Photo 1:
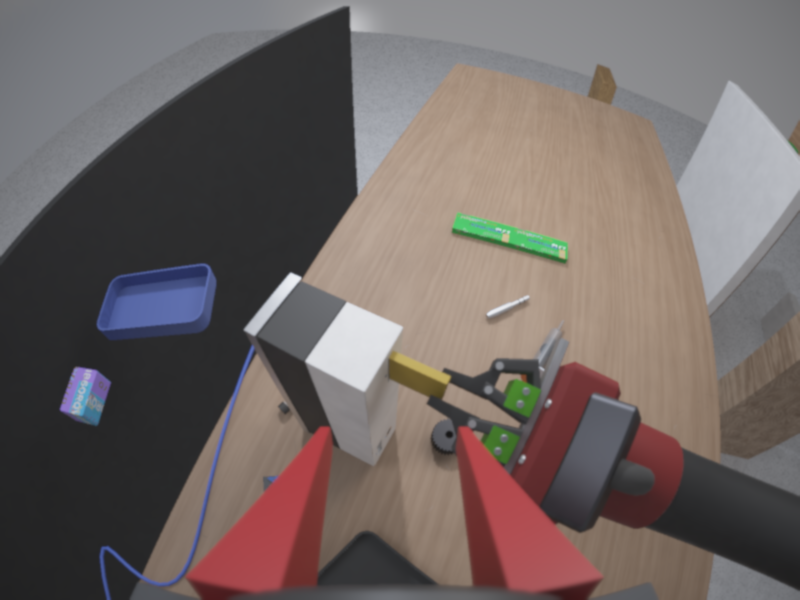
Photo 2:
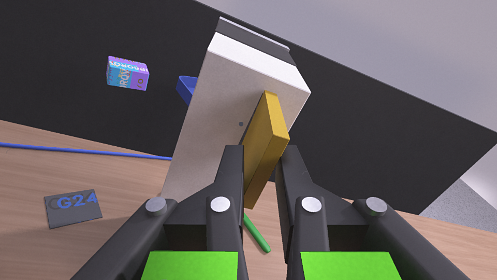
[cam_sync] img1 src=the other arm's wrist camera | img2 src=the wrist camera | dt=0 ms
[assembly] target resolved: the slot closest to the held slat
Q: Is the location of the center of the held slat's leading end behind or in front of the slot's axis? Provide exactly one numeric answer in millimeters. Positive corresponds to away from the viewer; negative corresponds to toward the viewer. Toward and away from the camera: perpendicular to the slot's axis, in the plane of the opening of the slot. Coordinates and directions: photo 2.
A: -2.6
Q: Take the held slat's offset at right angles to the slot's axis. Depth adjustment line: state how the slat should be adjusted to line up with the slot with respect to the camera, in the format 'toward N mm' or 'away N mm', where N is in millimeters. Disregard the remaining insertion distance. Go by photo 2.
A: away 2.6 mm
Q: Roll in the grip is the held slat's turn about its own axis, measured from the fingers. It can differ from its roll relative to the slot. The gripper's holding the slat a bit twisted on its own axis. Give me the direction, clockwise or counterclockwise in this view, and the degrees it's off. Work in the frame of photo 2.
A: Clockwise, 20.4°
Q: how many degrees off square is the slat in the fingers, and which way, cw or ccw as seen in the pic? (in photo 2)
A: 20.4° cw
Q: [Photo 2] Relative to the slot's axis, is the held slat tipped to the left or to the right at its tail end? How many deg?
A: 0.0°
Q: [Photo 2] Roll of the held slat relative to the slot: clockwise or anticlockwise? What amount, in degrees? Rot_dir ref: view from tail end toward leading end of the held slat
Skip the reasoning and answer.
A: Anticlockwise, 2.5°
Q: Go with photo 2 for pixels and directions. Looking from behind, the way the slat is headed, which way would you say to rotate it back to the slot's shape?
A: Clockwise.
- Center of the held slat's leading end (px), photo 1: (390, 365)
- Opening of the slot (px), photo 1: (390, 367)
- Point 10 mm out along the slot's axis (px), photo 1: (405, 374)
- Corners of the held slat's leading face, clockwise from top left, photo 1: (392, 350), (393, 372), (389, 379), (388, 357)
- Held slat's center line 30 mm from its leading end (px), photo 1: (436, 386)
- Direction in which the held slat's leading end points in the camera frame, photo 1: [-0.89, -0.38, 0.25]
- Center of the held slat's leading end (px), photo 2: (256, 123)
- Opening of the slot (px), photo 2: (254, 128)
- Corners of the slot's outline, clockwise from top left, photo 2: (262, 93), (278, 99), (247, 158), (233, 154)
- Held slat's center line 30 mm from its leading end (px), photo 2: (260, 164)
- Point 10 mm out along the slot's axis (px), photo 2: (255, 140)
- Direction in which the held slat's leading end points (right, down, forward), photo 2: [-0.02, -0.54, 0.84]
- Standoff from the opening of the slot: 0.1 mm
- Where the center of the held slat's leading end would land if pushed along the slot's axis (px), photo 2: (256, 123)
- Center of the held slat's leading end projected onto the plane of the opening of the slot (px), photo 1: (390, 365)
